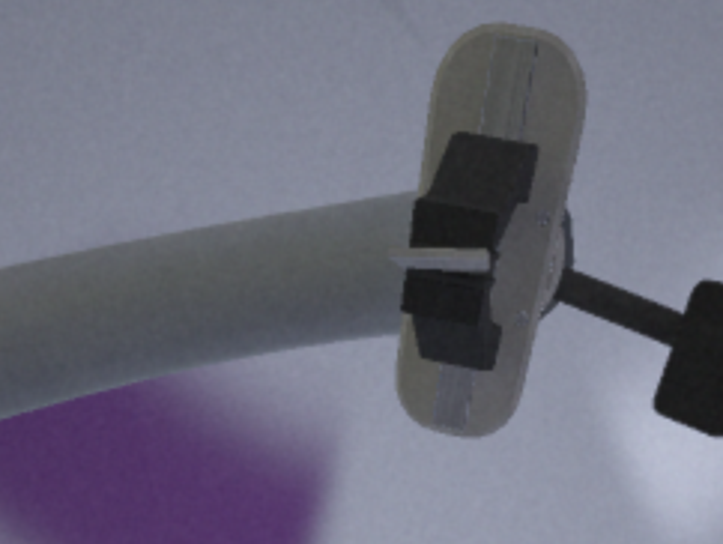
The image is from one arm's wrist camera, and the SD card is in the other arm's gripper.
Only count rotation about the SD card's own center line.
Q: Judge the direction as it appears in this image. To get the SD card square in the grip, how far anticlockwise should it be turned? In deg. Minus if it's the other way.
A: -8
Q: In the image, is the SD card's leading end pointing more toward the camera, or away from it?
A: Toward
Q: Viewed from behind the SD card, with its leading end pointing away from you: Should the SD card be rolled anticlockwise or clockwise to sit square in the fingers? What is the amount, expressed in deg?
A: Anticlockwise, 8 degrees
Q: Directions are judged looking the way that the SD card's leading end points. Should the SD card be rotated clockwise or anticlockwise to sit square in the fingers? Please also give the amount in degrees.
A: Anticlockwise, 8 degrees
